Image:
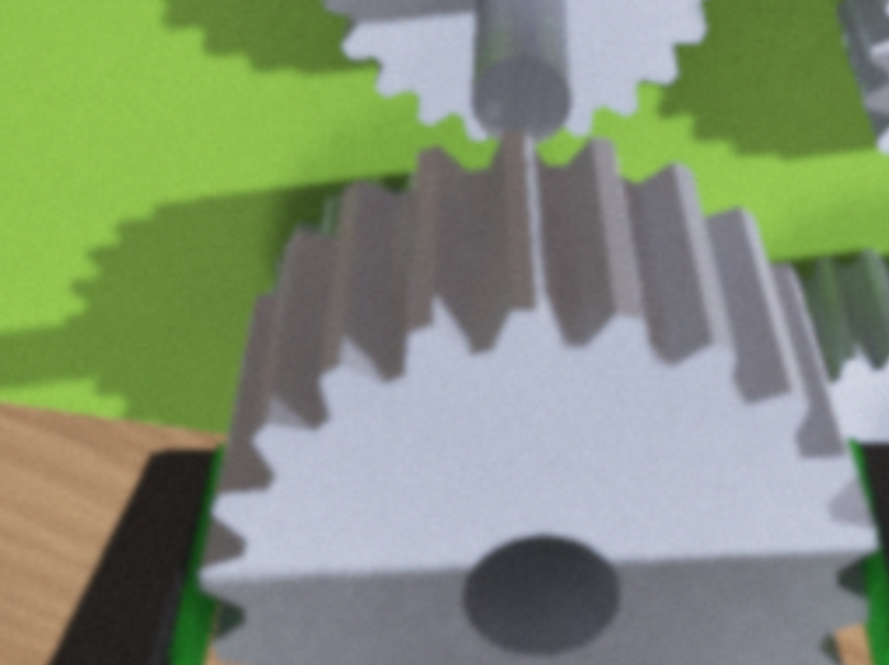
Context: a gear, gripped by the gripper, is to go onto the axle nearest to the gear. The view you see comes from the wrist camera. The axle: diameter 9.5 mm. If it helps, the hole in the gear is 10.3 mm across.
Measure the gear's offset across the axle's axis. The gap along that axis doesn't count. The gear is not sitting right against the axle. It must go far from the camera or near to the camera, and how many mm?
Near to the camera, by 3.1 mm.
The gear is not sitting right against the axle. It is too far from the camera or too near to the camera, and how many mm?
Too far from the camera, by 3.1 mm.
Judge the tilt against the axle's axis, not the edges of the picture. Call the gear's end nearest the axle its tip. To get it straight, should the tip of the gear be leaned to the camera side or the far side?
Lean it 3° to the camera side.
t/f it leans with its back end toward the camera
true
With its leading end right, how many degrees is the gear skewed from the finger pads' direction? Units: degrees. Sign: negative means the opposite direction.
-2
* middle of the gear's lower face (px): (529, 388)
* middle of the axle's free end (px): (521, 101)
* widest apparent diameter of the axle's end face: 101 px
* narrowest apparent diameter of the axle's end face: 89 px
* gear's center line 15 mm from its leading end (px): (536, 511)
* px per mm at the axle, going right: 10.7
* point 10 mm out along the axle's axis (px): (522, 154)
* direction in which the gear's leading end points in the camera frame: [-0.04, -0.51, 0.86]
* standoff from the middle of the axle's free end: 40.3 mm
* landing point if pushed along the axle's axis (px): (526, 131)
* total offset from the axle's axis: 3.2 mm
